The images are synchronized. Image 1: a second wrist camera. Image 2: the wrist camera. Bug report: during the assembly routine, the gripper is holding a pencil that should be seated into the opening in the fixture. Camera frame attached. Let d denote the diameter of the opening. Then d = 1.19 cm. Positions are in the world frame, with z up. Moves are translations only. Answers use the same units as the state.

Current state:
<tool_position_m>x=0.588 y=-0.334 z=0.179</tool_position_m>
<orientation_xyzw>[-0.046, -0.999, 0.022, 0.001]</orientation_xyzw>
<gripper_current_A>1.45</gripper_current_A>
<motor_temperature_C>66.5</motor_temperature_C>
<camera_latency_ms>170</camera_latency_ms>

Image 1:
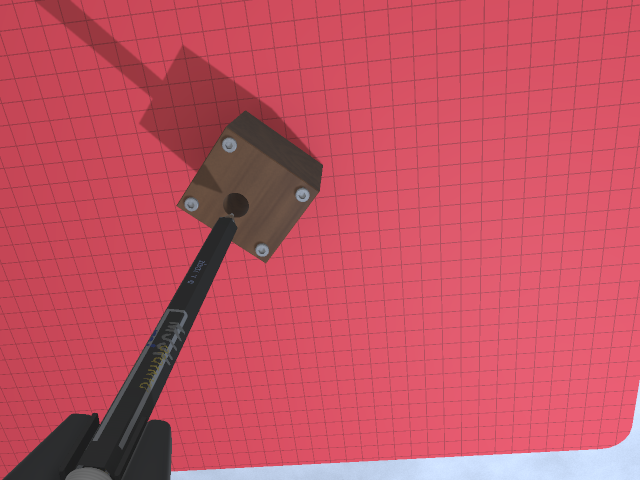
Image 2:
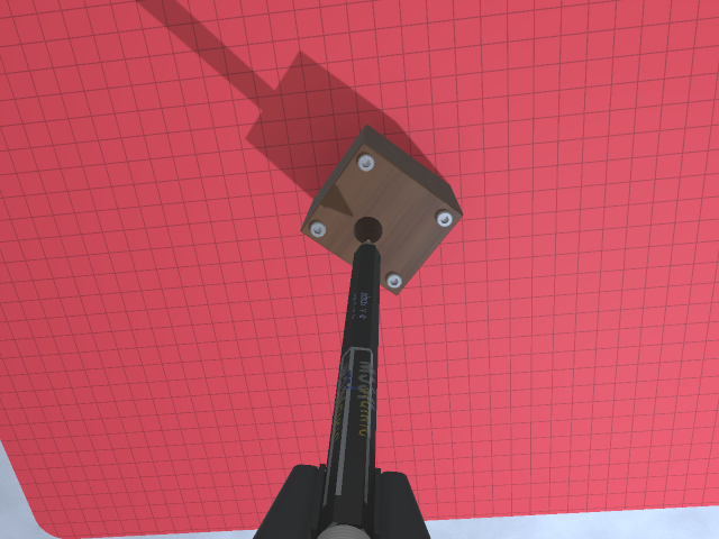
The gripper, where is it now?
x=0.588 y=-0.334 z=0.179
